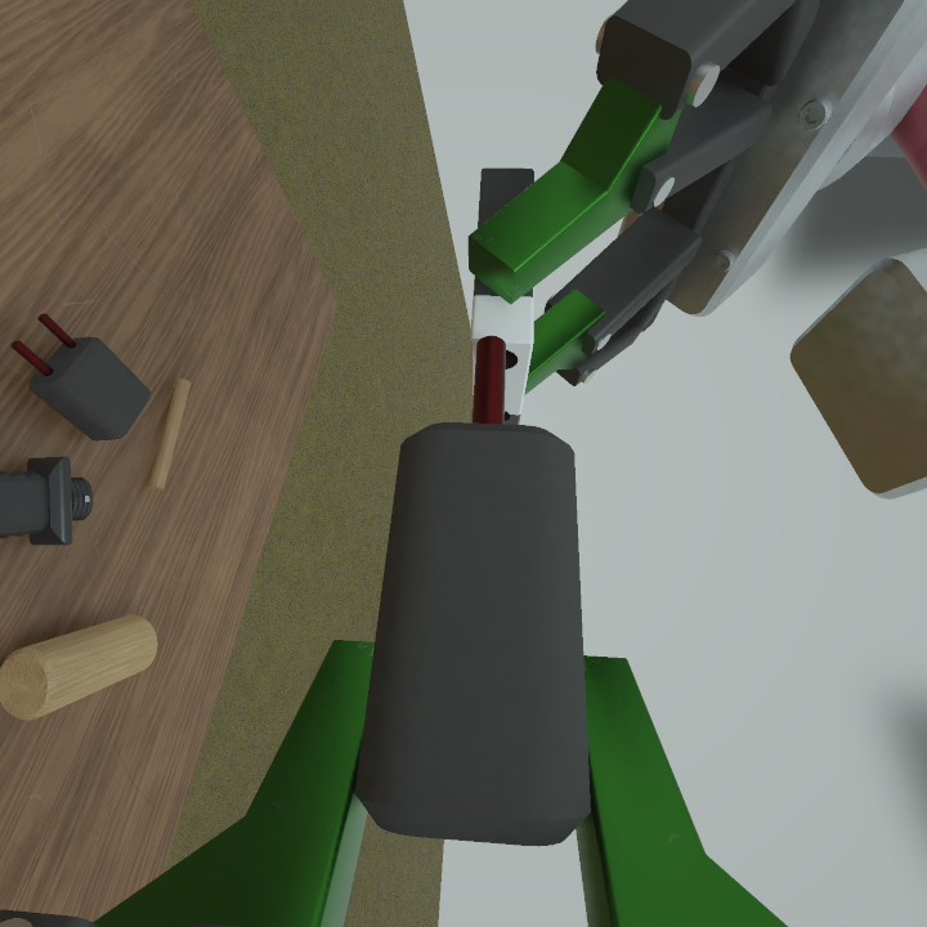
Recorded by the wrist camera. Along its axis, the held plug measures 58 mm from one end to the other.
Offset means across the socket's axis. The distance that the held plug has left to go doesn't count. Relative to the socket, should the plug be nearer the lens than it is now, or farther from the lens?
Farther
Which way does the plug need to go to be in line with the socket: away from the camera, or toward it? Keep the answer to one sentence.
It needs to go away from the camera.
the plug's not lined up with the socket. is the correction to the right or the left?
to the right
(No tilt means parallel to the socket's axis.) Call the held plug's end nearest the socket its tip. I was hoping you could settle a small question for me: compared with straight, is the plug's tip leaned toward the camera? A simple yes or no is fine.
No
